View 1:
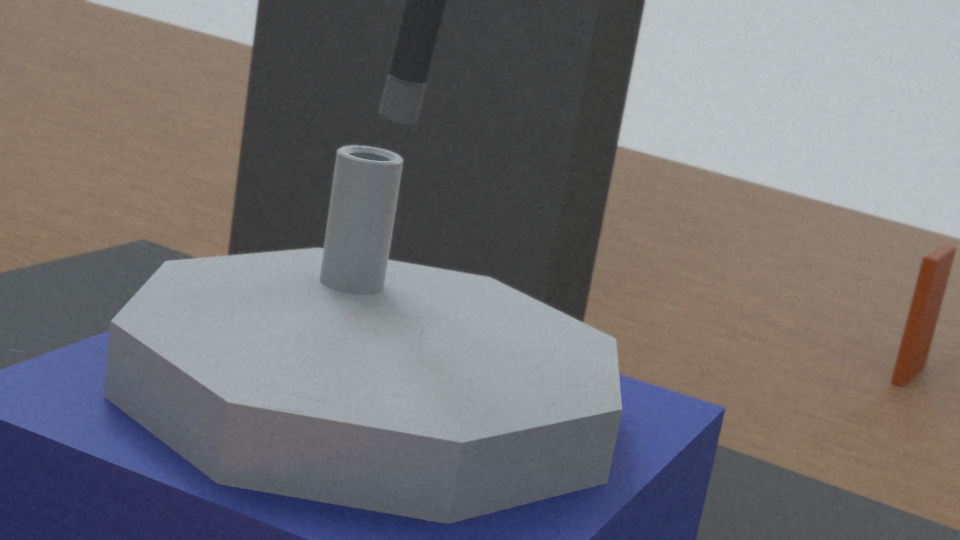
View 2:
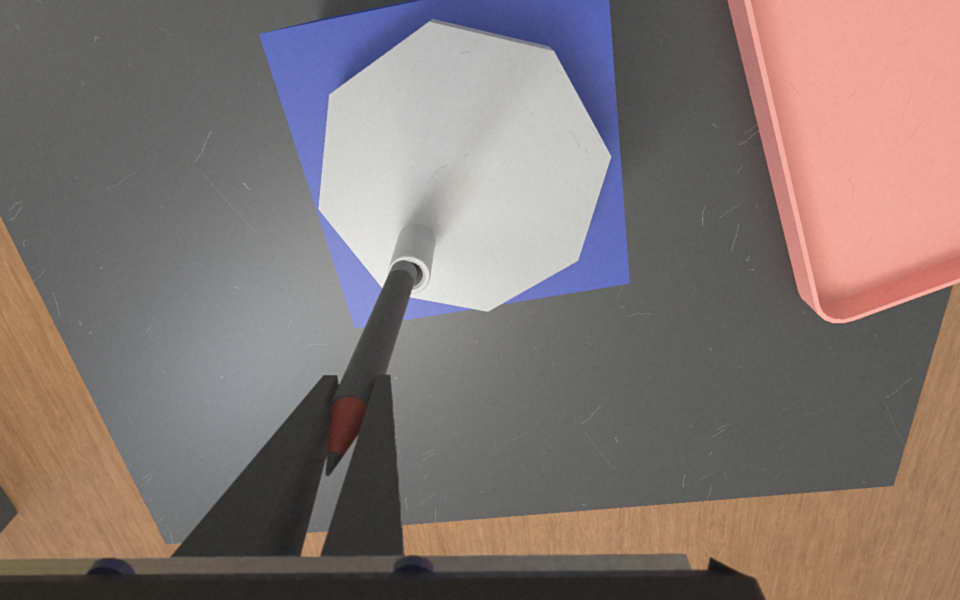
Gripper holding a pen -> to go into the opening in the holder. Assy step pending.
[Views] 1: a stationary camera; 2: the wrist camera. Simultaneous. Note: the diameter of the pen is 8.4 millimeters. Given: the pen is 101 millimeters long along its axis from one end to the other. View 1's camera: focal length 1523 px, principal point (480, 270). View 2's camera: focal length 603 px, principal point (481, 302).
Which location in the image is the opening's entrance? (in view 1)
(370, 153)
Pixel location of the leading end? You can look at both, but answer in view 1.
(396, 121)
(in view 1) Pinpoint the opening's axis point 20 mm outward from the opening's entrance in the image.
(383, 63)
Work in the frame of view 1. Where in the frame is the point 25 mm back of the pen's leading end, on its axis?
(424, 8)
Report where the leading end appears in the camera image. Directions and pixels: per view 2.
(404, 271)
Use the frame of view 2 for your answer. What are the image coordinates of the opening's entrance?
(408, 275)
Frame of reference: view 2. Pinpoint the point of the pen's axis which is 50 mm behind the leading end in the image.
(378, 339)
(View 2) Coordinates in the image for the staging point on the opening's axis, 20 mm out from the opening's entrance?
(402, 303)
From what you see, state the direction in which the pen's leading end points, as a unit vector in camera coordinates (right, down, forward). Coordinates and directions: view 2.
[0.01, -0.38, 0.93]
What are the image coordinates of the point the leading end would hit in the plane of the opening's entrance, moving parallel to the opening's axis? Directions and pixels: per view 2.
(406, 260)
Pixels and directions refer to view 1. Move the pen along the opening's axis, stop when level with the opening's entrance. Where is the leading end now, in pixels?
(391, 160)
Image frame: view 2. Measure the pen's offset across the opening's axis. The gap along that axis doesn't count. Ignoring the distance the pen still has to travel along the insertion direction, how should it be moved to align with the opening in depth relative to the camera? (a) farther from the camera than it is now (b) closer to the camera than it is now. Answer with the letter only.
a
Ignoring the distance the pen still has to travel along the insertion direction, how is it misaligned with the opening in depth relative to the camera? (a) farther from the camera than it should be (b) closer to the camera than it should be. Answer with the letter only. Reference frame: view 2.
b
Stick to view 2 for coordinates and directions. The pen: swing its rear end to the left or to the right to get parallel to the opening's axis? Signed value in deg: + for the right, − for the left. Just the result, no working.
2
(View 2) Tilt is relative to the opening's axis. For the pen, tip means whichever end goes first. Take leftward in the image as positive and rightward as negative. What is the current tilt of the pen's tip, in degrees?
-2°
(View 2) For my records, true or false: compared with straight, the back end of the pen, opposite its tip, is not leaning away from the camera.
True
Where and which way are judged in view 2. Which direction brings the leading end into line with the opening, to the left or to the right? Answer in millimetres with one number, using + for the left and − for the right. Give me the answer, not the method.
-1.8
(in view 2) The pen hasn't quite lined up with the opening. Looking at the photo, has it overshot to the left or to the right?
It has overshot to the left.
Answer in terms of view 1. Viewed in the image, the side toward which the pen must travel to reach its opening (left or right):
Left
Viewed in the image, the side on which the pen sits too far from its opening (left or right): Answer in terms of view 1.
Right
